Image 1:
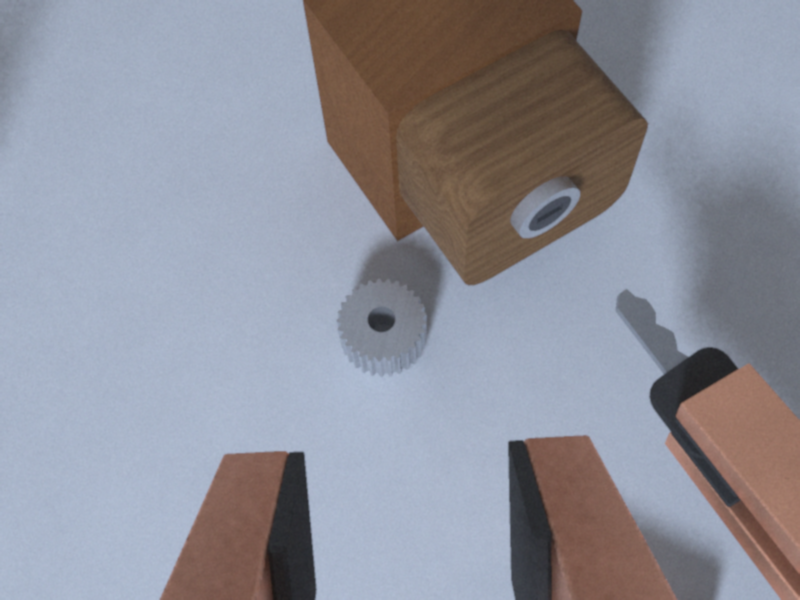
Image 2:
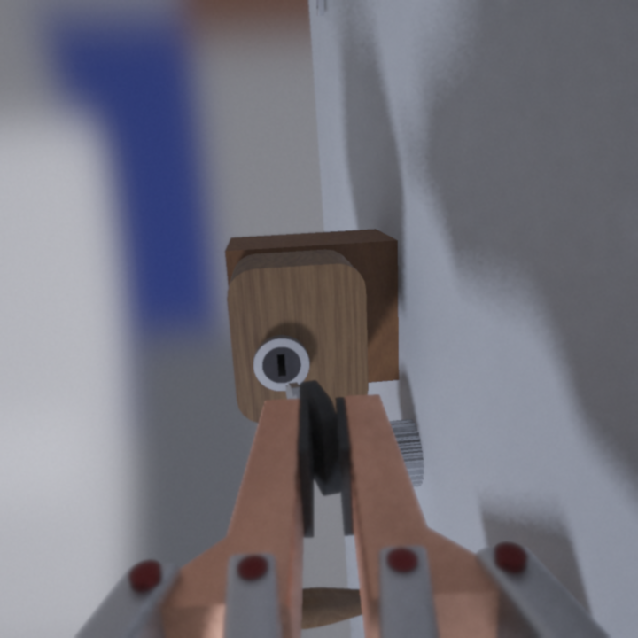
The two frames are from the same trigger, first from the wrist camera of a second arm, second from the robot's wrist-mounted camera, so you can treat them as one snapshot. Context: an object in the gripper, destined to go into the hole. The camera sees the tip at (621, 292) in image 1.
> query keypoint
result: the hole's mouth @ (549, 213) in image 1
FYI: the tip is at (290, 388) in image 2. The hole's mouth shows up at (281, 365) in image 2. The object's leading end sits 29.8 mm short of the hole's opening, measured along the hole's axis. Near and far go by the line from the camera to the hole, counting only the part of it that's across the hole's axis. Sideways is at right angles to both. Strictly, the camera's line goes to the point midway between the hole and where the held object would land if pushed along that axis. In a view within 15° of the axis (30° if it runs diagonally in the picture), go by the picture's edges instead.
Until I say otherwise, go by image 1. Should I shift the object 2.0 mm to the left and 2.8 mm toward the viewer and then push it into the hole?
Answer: No. Swing the object's rear end 9 degrees toward the viewer, pivoting on its tip. Then make that move, and slide it straight in.
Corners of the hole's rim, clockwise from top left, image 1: (537, 218), (563, 203), (561, 208), (536, 223)
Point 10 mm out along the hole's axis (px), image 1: (570, 240)
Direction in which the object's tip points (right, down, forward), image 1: [-0.57, -0.80, 0.21]
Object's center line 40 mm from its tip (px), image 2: (322, 441)
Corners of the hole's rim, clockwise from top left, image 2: (276, 354), (284, 353), (286, 375), (278, 376)
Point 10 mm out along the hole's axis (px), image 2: (282, 375)
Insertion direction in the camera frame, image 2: [-0.10, -0.26, 0.96]
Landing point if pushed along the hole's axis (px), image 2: (286, 357)
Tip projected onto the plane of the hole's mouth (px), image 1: (557, 211)

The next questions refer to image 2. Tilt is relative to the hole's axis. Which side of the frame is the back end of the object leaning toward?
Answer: Right

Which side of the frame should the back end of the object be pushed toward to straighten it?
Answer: Left

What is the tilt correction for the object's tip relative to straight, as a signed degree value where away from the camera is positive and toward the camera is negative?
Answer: -3°

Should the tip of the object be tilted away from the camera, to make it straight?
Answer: No

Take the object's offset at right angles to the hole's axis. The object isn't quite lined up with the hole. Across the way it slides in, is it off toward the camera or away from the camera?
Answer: toward

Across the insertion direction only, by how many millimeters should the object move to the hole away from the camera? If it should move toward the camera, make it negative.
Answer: +2.9 mm
